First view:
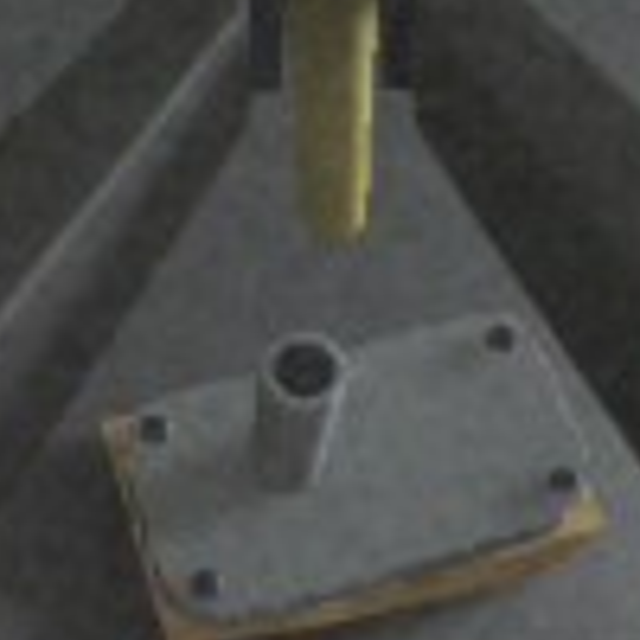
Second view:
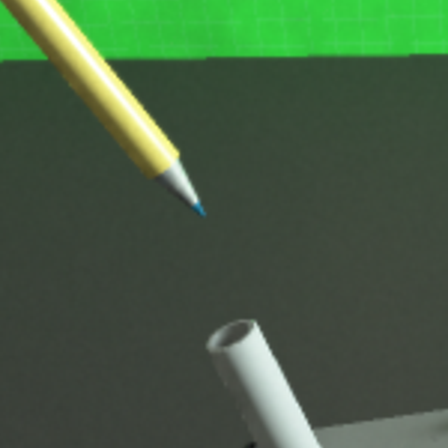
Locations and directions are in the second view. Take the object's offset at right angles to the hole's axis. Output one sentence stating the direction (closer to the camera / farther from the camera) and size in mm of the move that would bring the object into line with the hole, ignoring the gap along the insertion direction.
Move it 3 mm closer to the camera.

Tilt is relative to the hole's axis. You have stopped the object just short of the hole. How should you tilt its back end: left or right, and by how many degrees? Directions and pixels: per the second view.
Right, 11°

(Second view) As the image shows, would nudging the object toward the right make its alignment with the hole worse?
Yes
